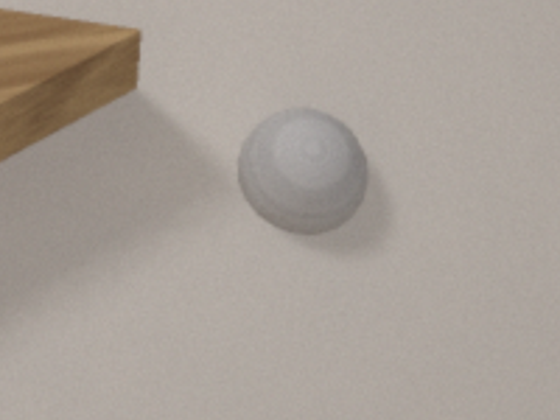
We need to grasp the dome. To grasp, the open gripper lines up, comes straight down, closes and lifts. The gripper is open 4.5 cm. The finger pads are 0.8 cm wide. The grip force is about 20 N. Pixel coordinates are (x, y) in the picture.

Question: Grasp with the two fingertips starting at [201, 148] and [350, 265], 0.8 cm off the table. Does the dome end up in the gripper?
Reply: No.
